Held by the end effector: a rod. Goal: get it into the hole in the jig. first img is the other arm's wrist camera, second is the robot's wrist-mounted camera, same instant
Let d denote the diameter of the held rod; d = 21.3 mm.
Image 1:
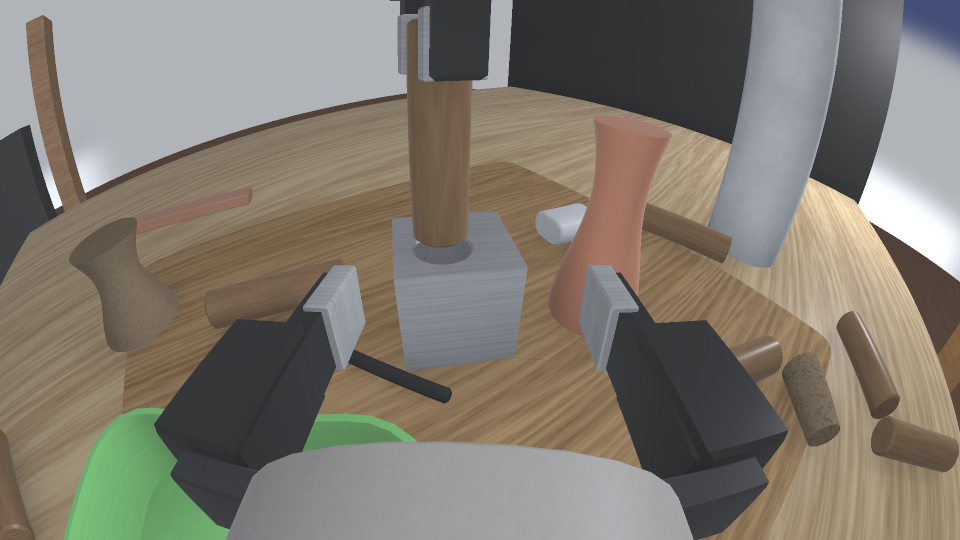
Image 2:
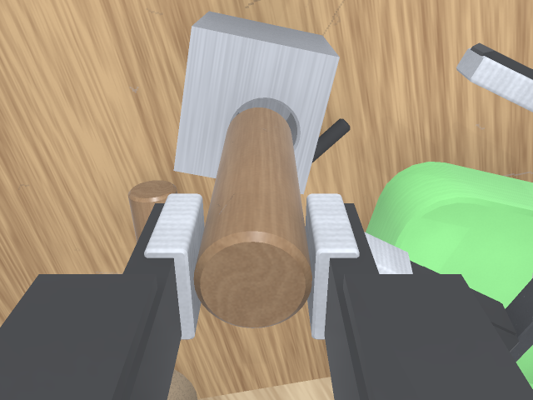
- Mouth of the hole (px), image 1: (442, 247)
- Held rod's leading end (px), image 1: (440, 234)
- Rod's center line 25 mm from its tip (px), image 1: (439, 173)
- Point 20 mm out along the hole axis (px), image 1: (442, 200)
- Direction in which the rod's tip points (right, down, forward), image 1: [-0.04, 0.82, 0.57]
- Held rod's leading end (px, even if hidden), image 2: (259, 138)
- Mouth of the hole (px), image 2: (264, 133)
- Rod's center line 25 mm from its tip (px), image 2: (257, 168)
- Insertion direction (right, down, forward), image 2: [0.00, -0.45, 0.89]
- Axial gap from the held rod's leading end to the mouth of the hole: 5 mm
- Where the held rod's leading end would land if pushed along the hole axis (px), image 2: (259, 133)
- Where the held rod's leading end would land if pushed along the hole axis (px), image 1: (440, 245)
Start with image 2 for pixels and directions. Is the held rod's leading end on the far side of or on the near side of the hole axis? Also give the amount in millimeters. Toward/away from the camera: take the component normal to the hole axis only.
0 mm
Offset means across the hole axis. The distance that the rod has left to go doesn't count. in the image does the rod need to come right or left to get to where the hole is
right
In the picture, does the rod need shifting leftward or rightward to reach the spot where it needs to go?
It needs shifting rightward.
